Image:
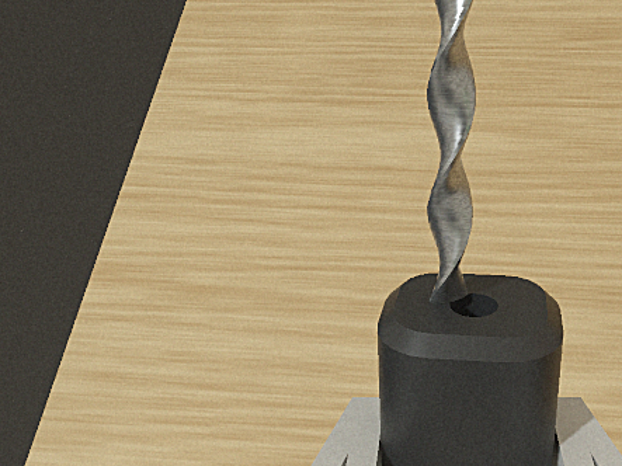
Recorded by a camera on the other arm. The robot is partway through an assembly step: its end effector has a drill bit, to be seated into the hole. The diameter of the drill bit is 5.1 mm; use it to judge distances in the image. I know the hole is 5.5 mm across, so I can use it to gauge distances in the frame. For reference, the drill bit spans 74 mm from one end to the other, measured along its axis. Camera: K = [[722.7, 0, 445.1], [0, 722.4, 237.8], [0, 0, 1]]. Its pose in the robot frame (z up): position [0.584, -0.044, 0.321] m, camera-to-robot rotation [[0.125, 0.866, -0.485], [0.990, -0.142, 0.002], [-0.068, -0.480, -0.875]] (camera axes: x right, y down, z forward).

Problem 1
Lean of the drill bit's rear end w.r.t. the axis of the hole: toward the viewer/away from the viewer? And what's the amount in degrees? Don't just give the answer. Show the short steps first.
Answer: Leading end at [448, 297]
30 mm back along its center line: [452, 30]
If it were straight, that would be at [452, 30]
The difference has a component of 0.0 px toward the viewer
At about 1.41 px/mm, that's 0.0 / 1.41 = 0.0 mm
Its rear end leans asin(0.0 / 30) = 0° that way
So: 0°
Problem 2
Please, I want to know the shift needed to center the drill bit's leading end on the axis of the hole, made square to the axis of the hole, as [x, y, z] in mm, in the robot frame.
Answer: [1.6, 2.7, 0.8]
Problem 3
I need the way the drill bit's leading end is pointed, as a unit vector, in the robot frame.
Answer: [0.60, -0.14, -0.79]
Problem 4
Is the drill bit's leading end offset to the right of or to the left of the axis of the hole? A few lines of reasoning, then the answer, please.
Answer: Leading end at [448, 297], hole at [473, 305]
Gap along the axis ≈ 0.1 mm
Pushed straight in, it lands at [448, 298]
Its miss has a component of 25.2 px to the left
Scale that way ≈ 8.7 px/mm
Offset = 25.2 / 8.7 = 2.9 mm
So: Left
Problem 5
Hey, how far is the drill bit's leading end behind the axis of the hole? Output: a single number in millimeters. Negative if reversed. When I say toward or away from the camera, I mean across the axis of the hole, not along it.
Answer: 1.5
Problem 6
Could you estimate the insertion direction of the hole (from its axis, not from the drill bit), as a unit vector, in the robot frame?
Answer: [0.60, -0.14, -0.79]
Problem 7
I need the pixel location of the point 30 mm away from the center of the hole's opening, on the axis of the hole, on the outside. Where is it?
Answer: [481, 34]
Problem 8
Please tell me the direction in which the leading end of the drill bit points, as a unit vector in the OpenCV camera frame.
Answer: [-0.01, 0.92, 0.40]
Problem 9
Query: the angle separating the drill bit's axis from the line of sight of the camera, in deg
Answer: 62°
